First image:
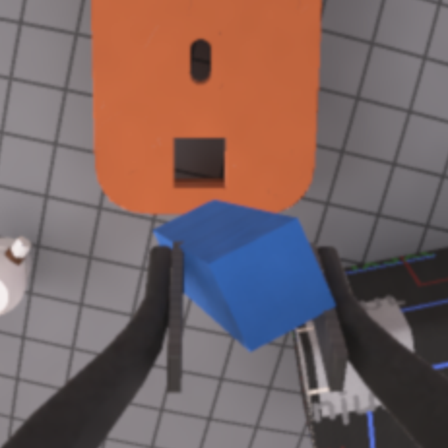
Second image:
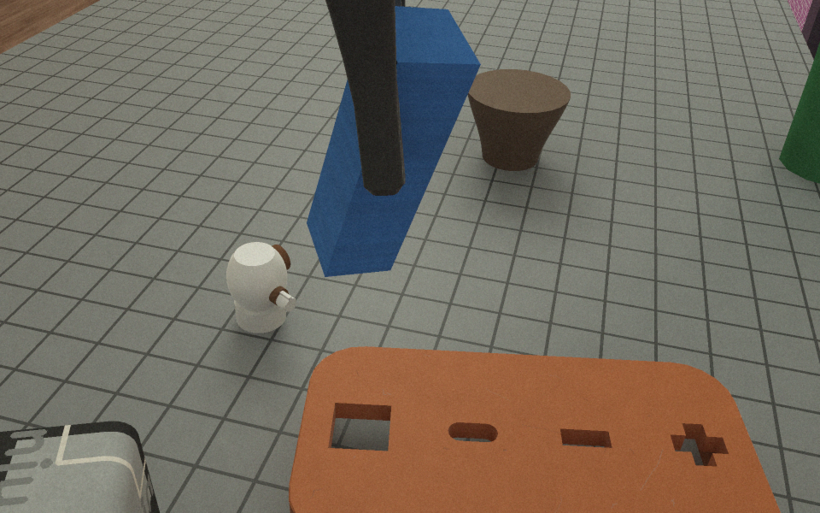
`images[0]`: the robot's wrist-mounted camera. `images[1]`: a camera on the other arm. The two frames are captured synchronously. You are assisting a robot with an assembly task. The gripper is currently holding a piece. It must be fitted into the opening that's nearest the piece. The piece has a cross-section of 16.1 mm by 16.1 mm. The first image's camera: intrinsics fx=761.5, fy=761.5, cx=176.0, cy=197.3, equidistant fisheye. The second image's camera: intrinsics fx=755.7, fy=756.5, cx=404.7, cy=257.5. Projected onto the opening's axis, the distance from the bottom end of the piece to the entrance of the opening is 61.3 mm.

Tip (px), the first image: (197, 245)
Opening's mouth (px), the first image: (199, 163)
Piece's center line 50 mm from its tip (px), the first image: (258, 277)
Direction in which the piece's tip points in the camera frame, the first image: [-0.18, -0.05, 0.98]
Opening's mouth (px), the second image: (360, 426)
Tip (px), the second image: (348, 246)
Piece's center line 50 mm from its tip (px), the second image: (409, 74)
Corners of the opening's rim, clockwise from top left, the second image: (335, 402), (391, 405), (388, 451), (328, 447)
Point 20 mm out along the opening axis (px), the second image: (360, 375)
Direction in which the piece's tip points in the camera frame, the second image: [-0.28, 0.62, 0.73]
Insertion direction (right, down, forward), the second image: [-0.03, 0.80, 0.60]
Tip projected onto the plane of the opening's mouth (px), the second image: (351, 422)
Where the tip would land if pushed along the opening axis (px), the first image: (196, 171)

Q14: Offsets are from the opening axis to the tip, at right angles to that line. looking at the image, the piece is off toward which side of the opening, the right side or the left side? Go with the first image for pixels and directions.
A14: the left side

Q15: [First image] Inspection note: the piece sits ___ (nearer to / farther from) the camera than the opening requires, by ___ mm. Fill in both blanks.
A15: Farther from, 2.7 mm

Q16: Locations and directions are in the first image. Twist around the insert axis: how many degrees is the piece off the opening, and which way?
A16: 24.3°, counterclockwise

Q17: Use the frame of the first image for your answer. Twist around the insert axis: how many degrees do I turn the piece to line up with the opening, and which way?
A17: 24.3°, clockwise

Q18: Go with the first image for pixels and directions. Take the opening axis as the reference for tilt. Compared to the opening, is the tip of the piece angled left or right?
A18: Left.

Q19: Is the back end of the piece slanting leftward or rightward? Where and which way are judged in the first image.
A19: It slants rightward.

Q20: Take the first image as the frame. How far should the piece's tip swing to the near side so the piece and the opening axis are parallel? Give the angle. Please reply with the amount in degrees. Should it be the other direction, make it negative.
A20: 15.1

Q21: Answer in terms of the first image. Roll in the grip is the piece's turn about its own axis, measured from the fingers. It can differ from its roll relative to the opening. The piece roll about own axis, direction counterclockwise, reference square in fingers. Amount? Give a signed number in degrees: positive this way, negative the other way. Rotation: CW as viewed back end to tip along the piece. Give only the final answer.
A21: 25.8

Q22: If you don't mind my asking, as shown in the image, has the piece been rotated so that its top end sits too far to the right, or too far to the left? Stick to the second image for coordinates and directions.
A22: Its top end sits 13.9° too far to the right.

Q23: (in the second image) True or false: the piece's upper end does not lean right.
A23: false

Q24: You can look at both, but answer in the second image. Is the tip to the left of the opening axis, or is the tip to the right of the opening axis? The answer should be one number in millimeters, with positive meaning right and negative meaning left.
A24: -2.6

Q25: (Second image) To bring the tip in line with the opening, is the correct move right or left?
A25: Right
